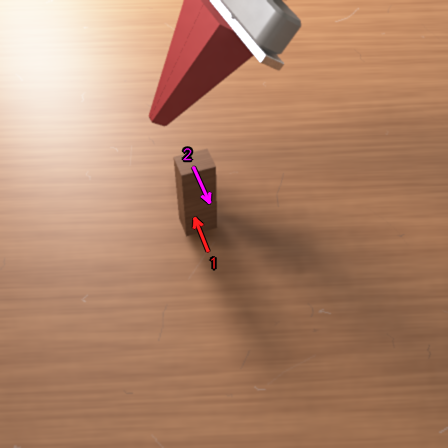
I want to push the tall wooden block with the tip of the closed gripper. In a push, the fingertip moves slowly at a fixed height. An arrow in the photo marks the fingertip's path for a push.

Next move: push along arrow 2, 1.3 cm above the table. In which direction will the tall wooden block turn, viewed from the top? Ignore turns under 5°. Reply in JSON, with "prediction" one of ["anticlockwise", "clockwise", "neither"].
{"prediction": "clockwise"}
